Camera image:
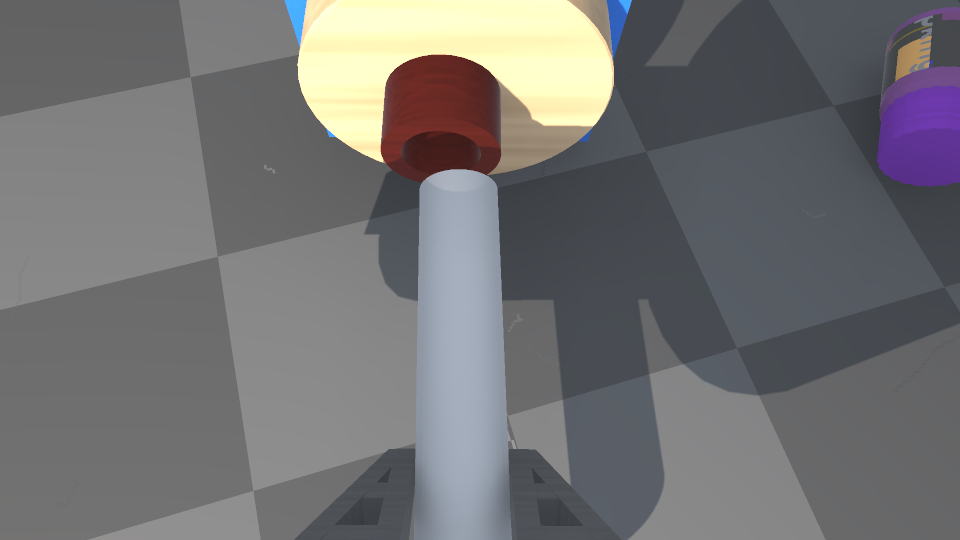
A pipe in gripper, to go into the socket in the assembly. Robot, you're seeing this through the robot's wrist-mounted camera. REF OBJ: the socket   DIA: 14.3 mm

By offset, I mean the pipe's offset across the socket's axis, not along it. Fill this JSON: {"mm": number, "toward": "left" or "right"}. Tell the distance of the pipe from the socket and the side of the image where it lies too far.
{"mm": 3.2, "toward": "right"}

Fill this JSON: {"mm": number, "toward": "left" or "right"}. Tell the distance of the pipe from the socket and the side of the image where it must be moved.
{"mm": 3.2, "toward": "left"}

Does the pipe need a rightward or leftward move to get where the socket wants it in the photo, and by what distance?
Leftward, 3.2 mm

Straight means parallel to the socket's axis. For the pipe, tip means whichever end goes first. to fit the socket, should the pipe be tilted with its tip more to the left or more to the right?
right

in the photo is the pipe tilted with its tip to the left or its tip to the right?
left

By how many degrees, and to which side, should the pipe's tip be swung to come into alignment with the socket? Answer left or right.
2 degrees, right

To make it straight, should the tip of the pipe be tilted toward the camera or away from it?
The tip should be tilted 2° toward the camera.

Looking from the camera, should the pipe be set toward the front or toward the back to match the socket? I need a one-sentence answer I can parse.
It should be set toward the back.

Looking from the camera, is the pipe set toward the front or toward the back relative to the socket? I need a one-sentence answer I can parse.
It is set toward the front.
